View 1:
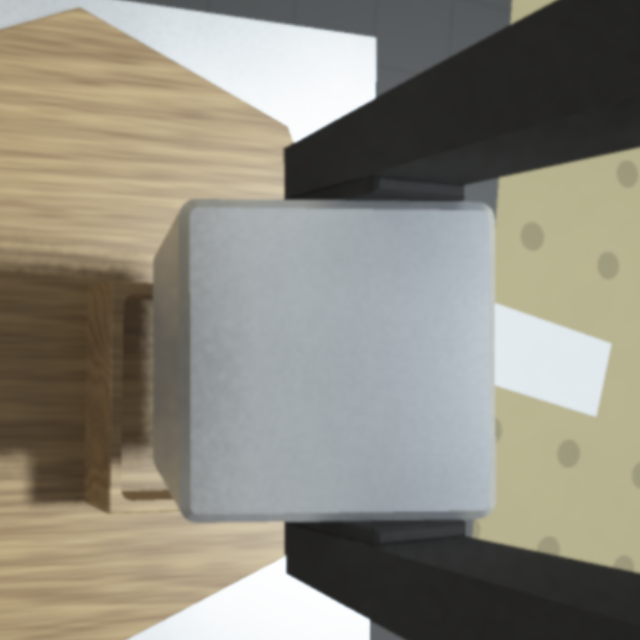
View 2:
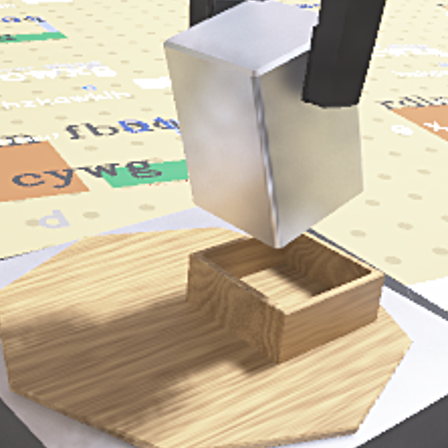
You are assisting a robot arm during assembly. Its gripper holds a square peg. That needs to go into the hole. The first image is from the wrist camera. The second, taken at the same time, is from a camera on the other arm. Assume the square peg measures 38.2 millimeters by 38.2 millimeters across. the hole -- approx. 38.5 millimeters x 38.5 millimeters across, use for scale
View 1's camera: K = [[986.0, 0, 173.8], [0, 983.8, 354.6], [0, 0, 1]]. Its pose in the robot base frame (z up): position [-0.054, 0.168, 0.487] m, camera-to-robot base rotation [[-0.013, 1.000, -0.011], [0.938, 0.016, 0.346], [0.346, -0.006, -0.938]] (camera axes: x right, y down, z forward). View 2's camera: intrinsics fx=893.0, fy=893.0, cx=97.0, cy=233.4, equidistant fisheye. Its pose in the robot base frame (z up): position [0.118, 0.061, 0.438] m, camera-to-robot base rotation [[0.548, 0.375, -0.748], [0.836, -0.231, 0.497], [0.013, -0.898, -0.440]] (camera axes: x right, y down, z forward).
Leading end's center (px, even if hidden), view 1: (262, 360)
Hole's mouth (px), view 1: (218, 397)
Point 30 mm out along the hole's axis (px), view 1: (289, 403)
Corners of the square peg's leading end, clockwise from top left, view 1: (159, 257), (363, 258), (363, 462), (159, 464)
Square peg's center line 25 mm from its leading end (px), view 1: (290, 360)
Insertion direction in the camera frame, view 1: [-0.35, 0.01, 0.94]
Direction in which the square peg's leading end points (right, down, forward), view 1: [-0.08, 0.01, 1.00]
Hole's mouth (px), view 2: (287, 263)
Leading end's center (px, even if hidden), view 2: (278, 198)
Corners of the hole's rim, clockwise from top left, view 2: (199, 254), (288, 225), (374, 272), (286, 307)
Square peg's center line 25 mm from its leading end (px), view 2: (269, 127)
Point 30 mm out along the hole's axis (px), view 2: (298, 172)
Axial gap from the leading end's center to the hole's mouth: 18.8 mm
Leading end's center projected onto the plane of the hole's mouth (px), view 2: (272, 254)
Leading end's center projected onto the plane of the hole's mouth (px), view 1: (220, 360)

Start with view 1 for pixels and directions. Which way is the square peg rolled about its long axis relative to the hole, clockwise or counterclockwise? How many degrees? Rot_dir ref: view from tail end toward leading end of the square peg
1° counterclockwise

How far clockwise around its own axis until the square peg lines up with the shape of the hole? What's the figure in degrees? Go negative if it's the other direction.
1

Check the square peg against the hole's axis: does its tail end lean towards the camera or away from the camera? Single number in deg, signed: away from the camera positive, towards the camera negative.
-16

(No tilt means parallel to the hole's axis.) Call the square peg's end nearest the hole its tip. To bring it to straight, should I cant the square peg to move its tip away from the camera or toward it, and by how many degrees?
Tip toward the camera, 16°

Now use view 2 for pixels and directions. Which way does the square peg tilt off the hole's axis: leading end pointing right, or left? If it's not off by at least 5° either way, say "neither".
Right

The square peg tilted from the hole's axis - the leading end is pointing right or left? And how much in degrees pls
11° right
